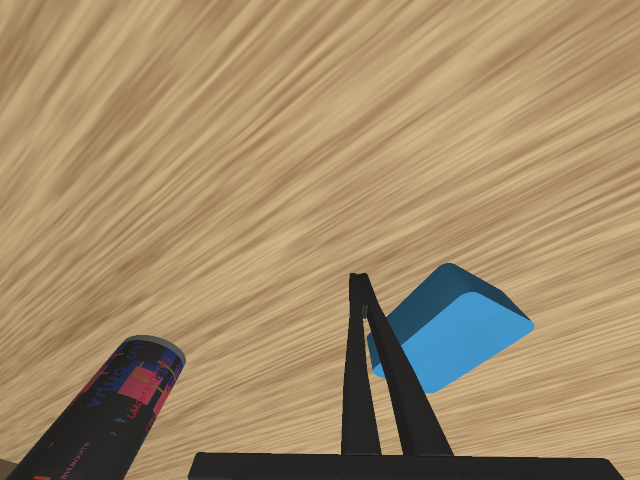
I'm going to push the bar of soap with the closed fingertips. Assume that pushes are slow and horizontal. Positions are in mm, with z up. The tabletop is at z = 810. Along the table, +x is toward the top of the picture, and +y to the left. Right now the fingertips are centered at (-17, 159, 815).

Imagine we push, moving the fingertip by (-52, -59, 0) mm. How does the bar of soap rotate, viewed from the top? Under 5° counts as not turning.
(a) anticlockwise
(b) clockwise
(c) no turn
a

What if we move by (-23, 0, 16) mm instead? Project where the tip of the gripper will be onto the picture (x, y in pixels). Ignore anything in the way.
(358, 323)
